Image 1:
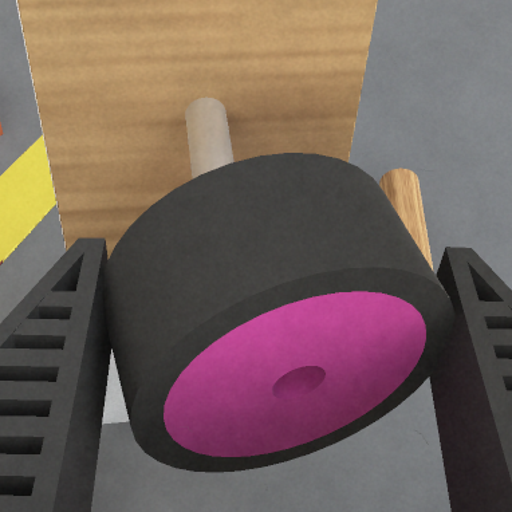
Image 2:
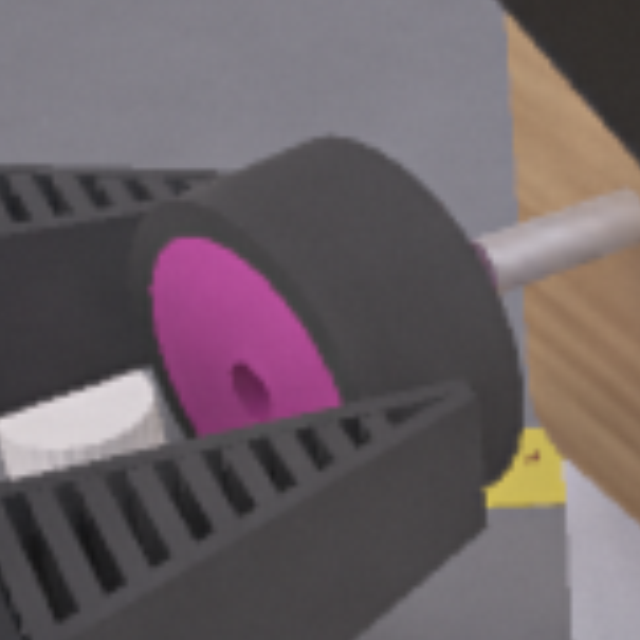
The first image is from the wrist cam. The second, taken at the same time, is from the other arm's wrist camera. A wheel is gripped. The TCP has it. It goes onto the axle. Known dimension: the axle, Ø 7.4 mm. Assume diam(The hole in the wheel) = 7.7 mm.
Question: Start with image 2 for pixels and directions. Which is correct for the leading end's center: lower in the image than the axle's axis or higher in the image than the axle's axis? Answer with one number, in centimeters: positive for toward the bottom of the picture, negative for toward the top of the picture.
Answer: 0.23

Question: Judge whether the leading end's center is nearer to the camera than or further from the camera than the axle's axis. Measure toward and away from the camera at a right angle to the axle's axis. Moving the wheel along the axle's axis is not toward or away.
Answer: Nearer

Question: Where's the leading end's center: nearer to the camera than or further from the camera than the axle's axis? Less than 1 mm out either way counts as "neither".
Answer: Nearer

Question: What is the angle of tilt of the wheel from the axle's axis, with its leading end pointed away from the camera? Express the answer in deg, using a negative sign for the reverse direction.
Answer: 8.8

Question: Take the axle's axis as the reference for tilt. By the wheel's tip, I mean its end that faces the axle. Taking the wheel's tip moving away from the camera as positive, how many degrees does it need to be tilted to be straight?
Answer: -8.8°
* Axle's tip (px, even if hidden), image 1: (217, 201)
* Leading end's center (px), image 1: (250, 265)
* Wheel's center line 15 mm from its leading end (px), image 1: (282, 344)
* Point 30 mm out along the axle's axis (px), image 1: (238, 355)
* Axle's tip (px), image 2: (481, 269)
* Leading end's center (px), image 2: (398, 319)
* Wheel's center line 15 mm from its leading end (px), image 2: (298, 369)
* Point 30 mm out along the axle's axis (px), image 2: (261, 346)
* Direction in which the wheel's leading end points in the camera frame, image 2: [0.68, -0.47, 0.56]
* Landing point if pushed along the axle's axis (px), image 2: (497, 283)
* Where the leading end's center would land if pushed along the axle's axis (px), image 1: (239, 201)
